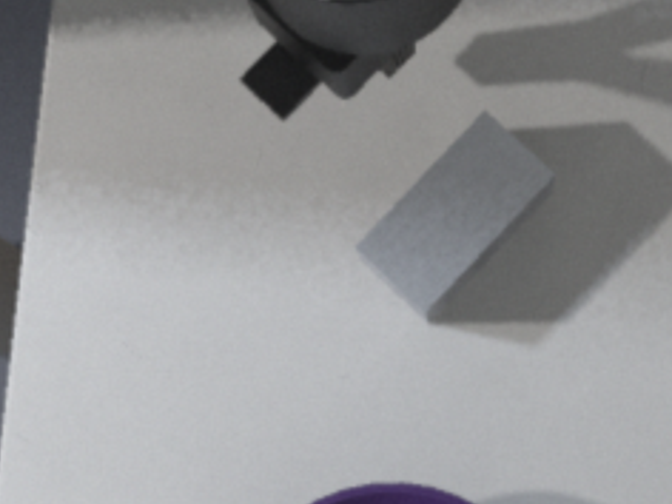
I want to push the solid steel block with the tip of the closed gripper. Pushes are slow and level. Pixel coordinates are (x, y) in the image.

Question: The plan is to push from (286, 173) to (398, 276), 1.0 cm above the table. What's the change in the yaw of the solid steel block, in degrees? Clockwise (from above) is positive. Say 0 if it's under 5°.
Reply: -27
